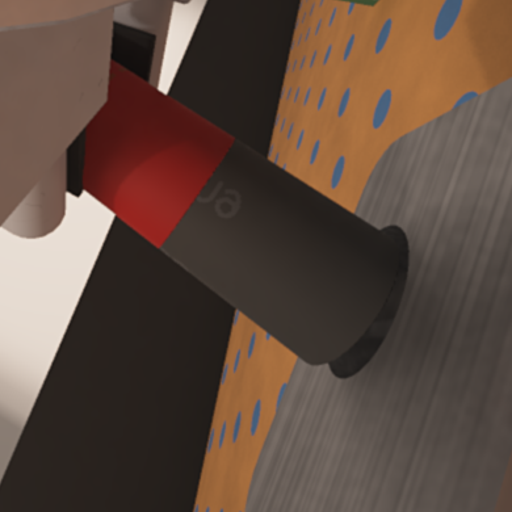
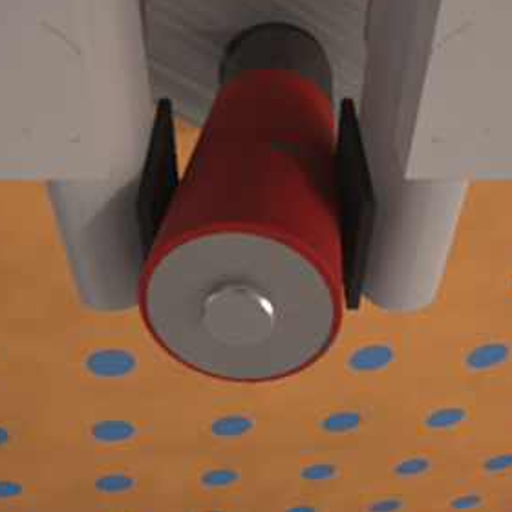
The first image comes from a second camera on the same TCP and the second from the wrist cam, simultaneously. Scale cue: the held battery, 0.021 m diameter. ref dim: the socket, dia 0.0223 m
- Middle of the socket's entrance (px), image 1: (363,298)
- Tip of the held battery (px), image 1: (347,299)
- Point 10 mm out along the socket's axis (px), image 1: (289,260)
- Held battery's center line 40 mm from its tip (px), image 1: (115,135)
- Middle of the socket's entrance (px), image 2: (273,74)
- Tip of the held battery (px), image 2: (279,80)
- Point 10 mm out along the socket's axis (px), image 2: (274,99)
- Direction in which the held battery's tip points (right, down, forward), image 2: [0.09, -0.50, 0.86]
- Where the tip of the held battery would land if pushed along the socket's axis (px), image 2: (279,76)
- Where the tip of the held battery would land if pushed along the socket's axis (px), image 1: (361,306)
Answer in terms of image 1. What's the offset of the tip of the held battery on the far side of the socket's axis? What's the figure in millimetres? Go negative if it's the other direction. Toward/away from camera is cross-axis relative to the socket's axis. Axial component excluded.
-0.4
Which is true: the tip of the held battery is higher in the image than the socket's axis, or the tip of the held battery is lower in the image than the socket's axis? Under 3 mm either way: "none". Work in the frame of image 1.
none
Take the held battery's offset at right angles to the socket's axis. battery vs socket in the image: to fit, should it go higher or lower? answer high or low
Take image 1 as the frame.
high
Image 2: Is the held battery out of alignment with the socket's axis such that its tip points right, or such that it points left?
Right
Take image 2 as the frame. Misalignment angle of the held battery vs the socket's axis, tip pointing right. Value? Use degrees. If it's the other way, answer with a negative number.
+5
